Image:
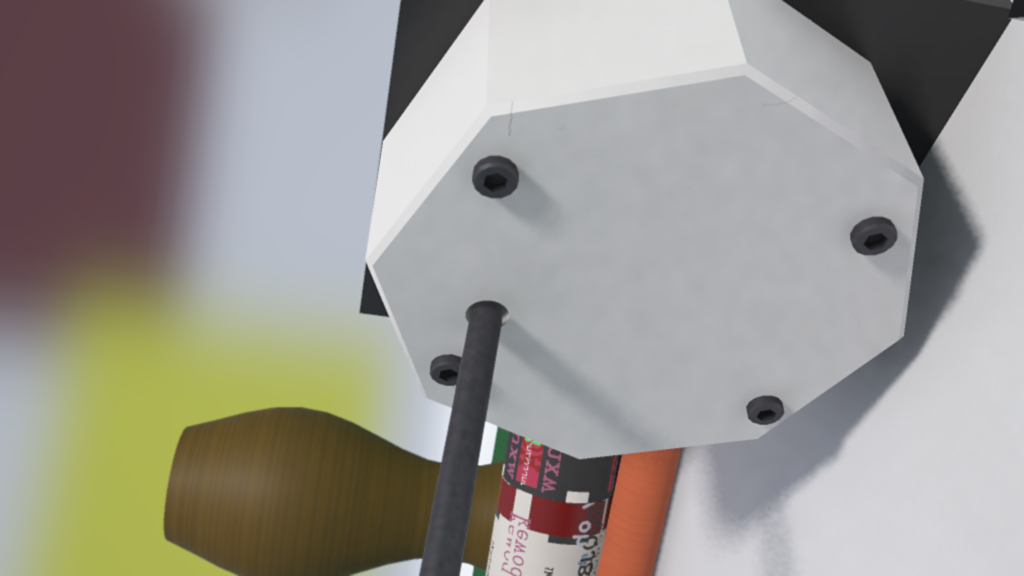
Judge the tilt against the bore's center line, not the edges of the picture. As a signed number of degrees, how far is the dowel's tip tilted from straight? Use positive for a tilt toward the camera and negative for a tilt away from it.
+2°

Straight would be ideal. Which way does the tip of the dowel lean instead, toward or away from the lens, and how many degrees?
Toward the lens, 2°

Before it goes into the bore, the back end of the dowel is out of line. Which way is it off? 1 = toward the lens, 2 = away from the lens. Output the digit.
2

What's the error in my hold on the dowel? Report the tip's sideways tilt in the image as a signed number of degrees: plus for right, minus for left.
7°
